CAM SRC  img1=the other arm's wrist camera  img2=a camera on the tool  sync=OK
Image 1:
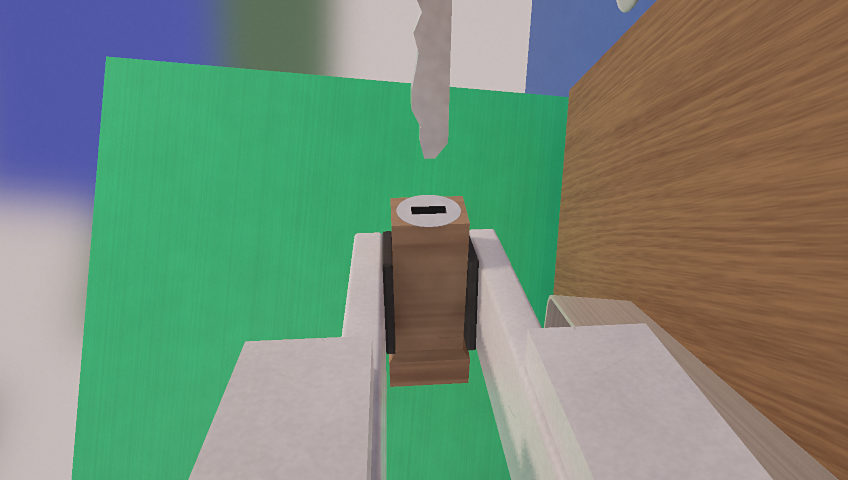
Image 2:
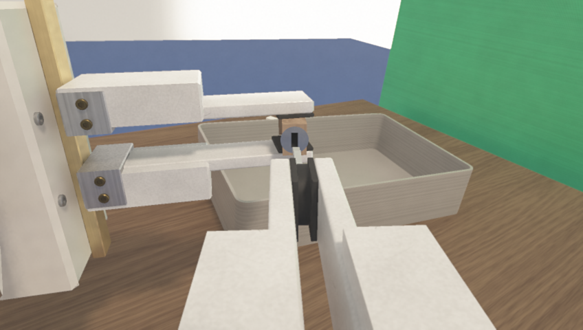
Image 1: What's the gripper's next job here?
It's lined up and straight, so push it straight in.
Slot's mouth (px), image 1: [428, 210]
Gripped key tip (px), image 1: [429, 155]
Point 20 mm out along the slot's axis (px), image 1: [429, 110]
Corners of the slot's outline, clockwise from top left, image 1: [410, 206], [445, 205], [446, 213], [411, 214]
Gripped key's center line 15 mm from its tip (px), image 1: [429, 72]
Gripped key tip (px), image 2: [295, 149]
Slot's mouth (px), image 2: [294, 140]
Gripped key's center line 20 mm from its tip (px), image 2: [298, 168]
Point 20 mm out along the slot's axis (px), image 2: [296, 156]
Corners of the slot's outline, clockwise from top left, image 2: [291, 132], [298, 132], [298, 147], [291, 147]
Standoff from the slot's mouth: 11 mm
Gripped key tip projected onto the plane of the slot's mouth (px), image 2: [294, 140]
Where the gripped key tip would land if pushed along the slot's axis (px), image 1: [428, 210]
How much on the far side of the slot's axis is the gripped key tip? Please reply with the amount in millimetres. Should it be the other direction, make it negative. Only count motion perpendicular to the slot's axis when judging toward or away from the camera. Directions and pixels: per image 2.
0
